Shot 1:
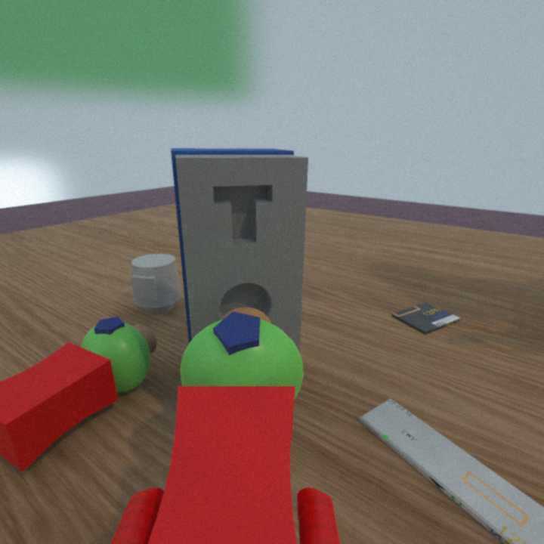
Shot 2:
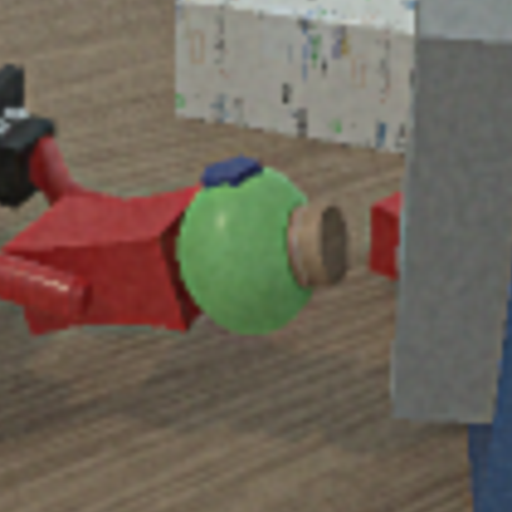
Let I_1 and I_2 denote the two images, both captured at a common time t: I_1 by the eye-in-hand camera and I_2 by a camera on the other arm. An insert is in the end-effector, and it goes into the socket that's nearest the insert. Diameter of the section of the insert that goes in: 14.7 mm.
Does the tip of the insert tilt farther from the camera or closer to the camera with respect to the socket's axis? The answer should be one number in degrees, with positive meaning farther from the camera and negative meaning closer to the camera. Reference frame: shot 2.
-20
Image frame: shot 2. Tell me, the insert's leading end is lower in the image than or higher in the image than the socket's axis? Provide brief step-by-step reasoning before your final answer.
Tip at [334, 244], socket at [400, 256]
Gap along the axis ≈ 11.6 mm
Pushed straight in, it lands at [400, 248]
Its miss has a component of 8.7 px up in the image
Scale that way ≈ 5.78 px/mm
Offset = 8.7 / 5.78 = 1.5 mm
Answer: Higher
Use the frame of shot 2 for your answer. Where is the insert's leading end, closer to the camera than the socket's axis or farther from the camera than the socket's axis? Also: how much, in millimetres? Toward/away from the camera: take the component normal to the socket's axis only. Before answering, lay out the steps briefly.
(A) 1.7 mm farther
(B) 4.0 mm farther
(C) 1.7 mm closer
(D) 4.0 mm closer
Shot 2: tip at [334, 244], socket at [400, 256]
Shot 1: tip at [246, 324], socket at [246, 307]
Let g be the gap along the axis, d the offset away from shot 2's camera, and s the offset downward in shot 2
s ≈ -1.5 mm
In shot 2 it looks 11.6 mm out along the axis: 1.0 g + 0.02 d = 11.6
In shot 1 it looks -1.9 mm across the axis (right is positive): -0.99 d + 0.16 s = -1.9
Solving: g = 11.6 mm, d = 1.7 mm
Answer: A
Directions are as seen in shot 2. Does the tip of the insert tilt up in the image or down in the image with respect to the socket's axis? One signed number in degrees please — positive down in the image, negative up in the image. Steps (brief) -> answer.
Tip at [334, 244]
50 mm back along its center line: [97, 260]
If it were straight, that would be at [58, 227]
The difference has a component of 32.1 px down in the image
At about 5.42 px/mm, that's 32.1 / 5.42 = 5.9 mm
Its tail end leans asin(5.9 / 50) = 7° that way, so its tip points up in the image
Answer: -7
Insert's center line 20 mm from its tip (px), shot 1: [241, 384]
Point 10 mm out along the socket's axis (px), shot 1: [252, 322]
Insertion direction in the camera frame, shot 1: [-0.26, -0.35, 0.90]
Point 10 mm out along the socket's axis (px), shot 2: [342, 253]
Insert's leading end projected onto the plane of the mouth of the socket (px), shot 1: [239, 307]
